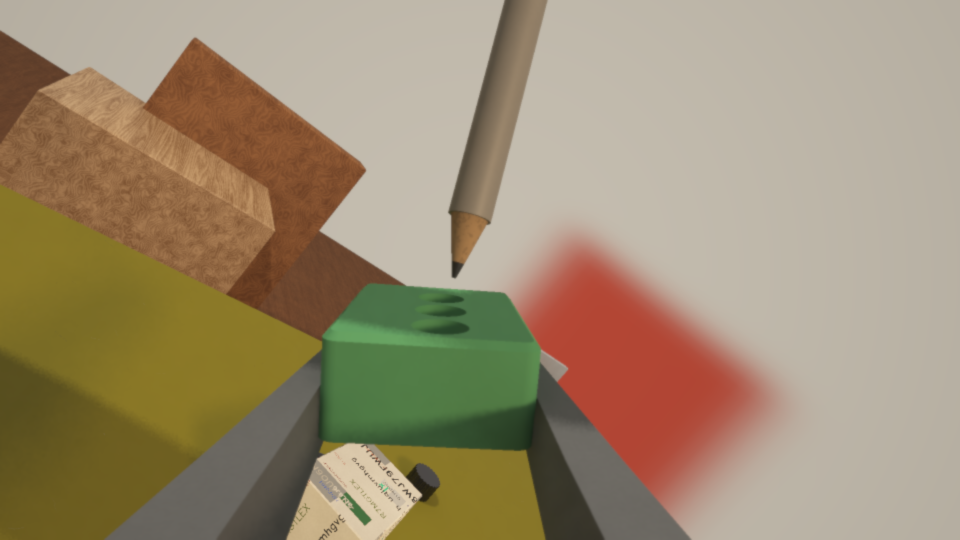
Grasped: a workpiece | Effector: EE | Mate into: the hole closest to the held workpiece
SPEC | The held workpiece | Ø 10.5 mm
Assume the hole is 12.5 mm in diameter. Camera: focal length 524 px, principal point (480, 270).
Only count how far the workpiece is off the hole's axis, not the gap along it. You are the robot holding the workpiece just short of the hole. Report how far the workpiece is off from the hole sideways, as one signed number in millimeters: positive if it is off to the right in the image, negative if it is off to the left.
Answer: +2.5 mm

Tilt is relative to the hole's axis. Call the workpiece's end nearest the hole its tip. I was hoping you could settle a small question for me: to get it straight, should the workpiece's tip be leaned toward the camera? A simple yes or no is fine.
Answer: No

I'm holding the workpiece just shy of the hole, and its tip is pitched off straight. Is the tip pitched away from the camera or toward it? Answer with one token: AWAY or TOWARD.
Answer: TOWARD

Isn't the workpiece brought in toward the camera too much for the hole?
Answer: Yes

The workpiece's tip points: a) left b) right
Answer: a

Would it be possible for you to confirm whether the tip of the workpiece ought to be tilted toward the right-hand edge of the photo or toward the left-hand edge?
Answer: It ought to be tilted toward the right-hand edge.
